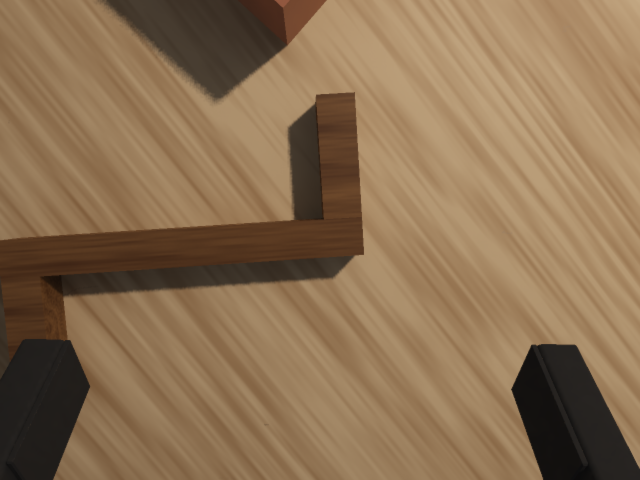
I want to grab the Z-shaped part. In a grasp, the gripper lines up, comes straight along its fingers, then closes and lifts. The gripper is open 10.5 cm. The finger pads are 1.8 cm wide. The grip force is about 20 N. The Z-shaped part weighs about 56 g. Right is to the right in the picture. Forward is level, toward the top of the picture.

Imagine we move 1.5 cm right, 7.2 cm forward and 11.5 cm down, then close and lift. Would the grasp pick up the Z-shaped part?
Yes
